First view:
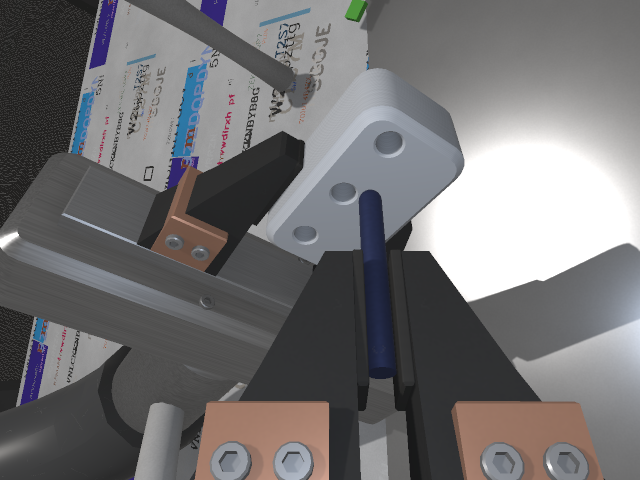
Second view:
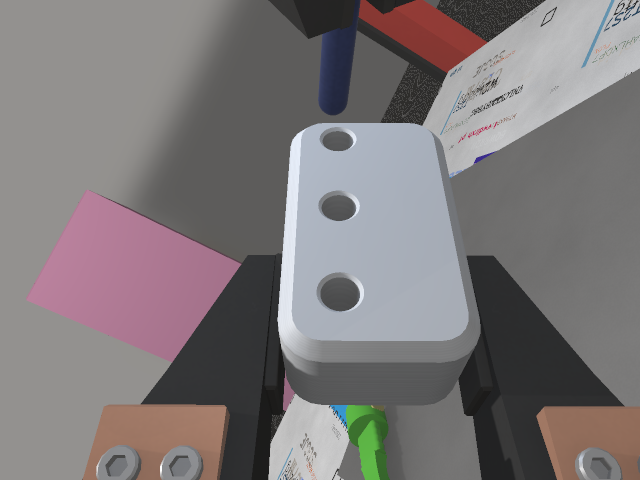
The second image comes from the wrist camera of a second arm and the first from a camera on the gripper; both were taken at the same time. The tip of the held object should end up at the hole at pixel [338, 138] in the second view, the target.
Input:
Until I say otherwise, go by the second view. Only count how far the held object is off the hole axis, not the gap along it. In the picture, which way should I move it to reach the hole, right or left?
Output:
right
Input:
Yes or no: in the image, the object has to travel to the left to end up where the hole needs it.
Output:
No
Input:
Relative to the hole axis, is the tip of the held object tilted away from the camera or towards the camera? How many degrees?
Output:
5 deg away
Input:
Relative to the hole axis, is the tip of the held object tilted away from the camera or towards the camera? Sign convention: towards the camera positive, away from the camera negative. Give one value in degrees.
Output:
-5
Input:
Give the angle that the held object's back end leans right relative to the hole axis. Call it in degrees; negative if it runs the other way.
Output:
4
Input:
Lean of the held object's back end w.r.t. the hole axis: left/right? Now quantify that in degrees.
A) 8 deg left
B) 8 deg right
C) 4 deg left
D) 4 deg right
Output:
D
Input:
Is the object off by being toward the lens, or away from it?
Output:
Toward the lens, 6.6 mm.
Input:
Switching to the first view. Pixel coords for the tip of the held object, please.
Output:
(369, 192)
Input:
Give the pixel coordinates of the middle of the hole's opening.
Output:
(389, 144)
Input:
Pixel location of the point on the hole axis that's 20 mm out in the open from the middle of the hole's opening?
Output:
(396, 201)
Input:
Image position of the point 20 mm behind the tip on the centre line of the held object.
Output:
(374, 266)
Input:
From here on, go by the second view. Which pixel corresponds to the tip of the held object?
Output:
(331, 111)
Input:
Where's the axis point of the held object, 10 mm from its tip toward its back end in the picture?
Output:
(336, 62)
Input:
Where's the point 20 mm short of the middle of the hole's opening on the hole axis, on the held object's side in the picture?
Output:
(339, 46)
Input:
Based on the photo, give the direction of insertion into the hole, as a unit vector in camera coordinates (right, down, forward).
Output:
[0.00, 0.62, 0.79]
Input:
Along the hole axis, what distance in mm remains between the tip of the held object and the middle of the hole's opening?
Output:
11.7 mm
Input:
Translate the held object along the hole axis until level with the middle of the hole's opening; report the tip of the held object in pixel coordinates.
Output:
(331, 161)
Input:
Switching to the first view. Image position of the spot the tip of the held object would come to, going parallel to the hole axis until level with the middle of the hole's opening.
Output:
(367, 161)
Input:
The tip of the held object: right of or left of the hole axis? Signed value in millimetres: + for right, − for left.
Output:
-5.5
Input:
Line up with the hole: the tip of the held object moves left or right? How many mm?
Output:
5.5 mm right
